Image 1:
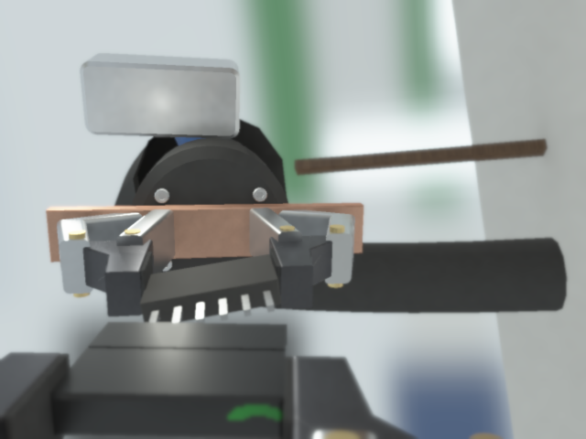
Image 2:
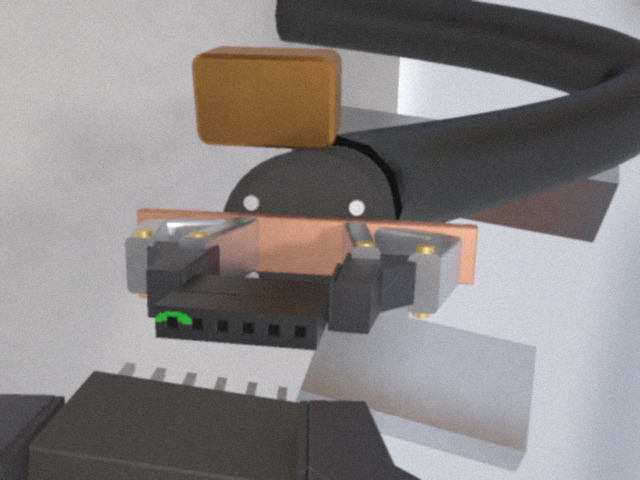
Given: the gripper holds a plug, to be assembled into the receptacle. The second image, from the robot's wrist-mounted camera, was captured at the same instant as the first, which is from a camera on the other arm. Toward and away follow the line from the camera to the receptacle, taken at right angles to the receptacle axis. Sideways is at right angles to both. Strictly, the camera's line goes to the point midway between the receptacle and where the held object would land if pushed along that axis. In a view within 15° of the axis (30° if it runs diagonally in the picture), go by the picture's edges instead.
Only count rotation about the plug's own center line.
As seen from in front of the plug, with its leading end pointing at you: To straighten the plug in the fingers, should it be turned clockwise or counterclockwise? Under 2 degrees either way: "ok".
Clockwise
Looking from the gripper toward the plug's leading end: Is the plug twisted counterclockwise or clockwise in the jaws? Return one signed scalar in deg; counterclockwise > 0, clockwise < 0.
-8
